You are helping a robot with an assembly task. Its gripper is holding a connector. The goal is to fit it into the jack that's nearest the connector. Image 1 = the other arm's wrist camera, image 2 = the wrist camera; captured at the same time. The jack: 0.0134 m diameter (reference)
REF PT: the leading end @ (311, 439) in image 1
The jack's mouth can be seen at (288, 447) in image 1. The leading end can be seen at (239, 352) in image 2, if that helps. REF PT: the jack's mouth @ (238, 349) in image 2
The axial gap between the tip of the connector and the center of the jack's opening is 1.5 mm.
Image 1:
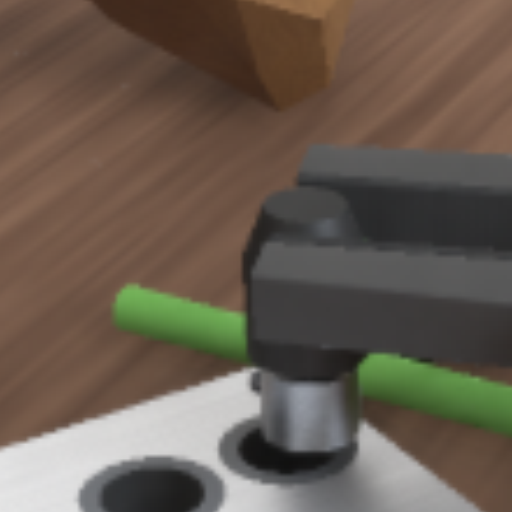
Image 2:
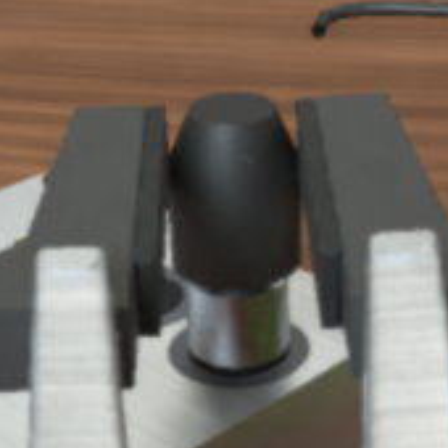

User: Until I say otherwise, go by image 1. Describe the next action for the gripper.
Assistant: Move the connector 3.1 mm left and 0.6 mm to the far side. Then slide it straight in.
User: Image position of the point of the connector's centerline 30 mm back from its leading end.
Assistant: (306, 236)
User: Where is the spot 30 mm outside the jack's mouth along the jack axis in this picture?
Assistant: (281, 246)
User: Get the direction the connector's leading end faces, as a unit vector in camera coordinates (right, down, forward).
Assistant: [-0.06, 0.85, 0.52]
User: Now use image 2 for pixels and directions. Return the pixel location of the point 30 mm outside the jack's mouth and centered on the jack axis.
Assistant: (229, 143)
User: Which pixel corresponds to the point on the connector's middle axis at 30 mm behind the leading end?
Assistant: (232, 142)
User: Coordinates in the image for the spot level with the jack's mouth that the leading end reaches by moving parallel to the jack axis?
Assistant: (239, 362)
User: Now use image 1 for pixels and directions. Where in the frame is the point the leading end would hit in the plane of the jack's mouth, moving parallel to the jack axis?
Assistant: (311, 449)
